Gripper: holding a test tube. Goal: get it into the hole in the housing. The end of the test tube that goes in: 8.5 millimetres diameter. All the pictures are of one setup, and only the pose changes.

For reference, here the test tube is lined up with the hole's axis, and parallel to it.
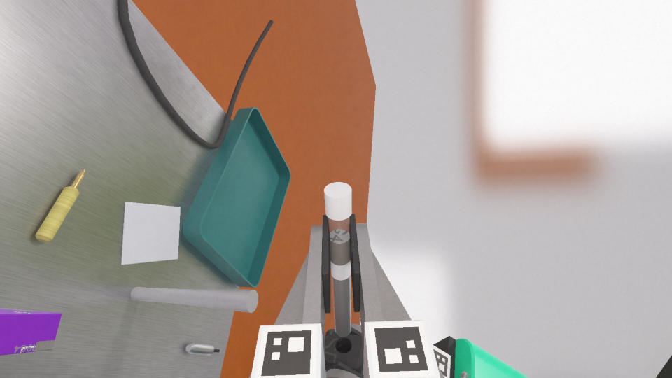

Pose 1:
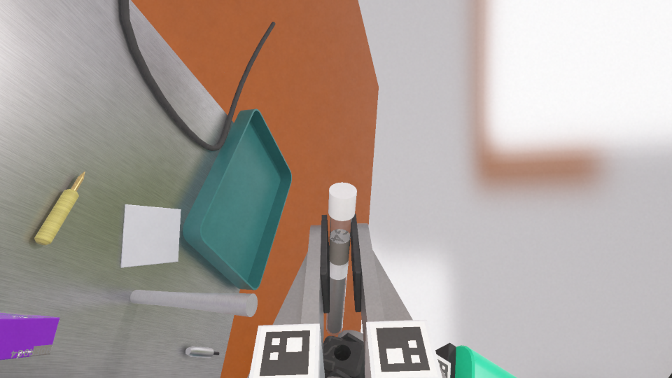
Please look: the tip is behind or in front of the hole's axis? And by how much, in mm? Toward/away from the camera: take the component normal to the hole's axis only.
4.4 mm behind

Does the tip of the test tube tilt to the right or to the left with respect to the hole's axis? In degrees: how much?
4 degrees left

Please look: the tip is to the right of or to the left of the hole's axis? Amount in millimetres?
3.6 mm left

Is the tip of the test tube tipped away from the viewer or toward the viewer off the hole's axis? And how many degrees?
1 degree away
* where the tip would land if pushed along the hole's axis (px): [335, 345]
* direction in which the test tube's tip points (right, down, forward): [-0.04, 0.80, 0.60]
